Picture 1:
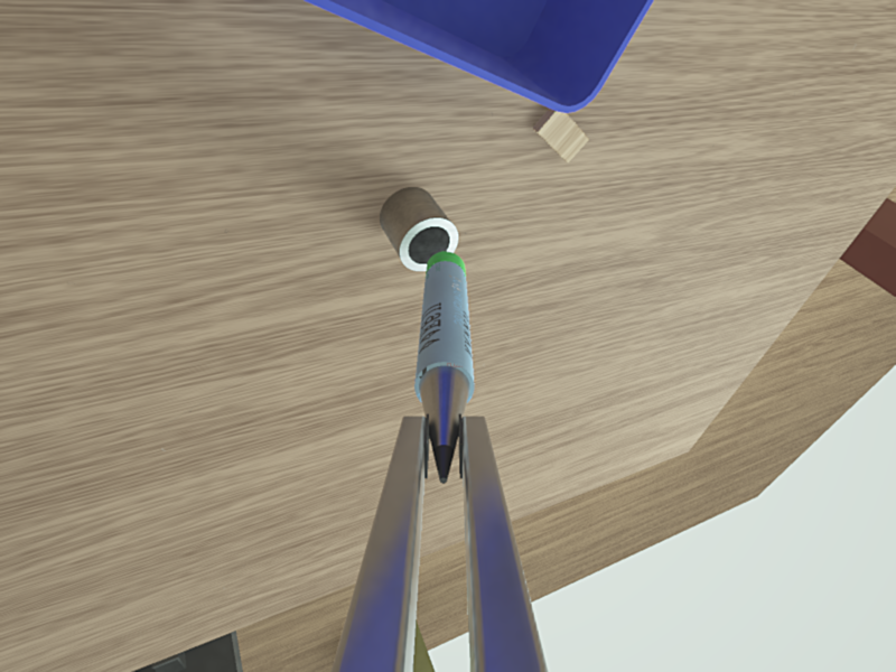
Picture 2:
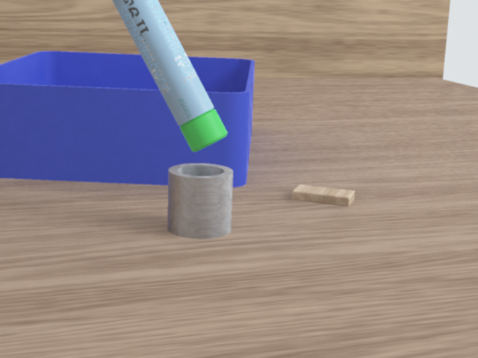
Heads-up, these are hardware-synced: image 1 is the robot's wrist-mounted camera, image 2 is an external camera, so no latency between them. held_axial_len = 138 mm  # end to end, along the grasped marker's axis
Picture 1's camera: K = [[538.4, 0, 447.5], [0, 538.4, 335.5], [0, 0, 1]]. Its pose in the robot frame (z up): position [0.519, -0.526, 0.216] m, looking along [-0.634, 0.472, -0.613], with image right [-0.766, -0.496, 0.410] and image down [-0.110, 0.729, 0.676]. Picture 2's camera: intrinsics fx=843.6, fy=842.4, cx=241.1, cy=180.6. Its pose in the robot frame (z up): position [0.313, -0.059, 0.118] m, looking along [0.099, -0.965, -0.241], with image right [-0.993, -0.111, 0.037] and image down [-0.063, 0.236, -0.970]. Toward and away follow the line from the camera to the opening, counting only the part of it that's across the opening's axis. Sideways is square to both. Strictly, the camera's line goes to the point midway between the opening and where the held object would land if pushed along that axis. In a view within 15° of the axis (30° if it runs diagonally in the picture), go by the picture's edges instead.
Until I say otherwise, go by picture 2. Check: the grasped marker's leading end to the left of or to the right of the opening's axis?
Right
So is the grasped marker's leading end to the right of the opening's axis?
Yes
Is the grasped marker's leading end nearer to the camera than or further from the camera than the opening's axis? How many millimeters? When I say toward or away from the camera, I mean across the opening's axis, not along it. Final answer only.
Nearer, 3.4 mm
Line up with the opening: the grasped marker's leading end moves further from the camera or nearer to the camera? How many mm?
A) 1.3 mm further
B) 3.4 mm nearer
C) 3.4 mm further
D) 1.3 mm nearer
C
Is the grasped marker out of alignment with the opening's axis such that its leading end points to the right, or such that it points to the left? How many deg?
Right, 29°
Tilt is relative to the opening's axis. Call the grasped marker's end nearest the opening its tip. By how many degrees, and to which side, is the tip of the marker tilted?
29° to the right
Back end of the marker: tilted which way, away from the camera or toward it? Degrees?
Away from the camera, 10°
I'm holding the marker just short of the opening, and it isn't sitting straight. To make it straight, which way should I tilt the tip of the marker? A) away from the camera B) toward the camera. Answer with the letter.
A
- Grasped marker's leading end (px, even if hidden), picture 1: [445, 269]
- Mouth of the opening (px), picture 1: [429, 245]
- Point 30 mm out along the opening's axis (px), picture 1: [456, 285]
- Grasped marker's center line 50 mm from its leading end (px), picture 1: [445, 316]
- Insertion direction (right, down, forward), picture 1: [-0.41, -0.68, 0.61]
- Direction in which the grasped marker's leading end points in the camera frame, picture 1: [0.00, -0.47, 0.88]
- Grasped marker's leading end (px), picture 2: [210, 143]
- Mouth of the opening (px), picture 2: [200, 170]
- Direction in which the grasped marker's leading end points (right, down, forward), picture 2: [0.46, 0.88, 0.09]
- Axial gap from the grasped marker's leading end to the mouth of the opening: 13.3 mm
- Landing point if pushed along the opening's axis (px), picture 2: [209, 172]
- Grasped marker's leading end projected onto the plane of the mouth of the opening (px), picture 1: [434, 252]
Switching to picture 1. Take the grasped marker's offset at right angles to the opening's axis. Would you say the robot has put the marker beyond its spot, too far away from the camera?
Yes
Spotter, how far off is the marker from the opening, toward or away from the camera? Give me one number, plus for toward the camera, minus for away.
-5.4 mm
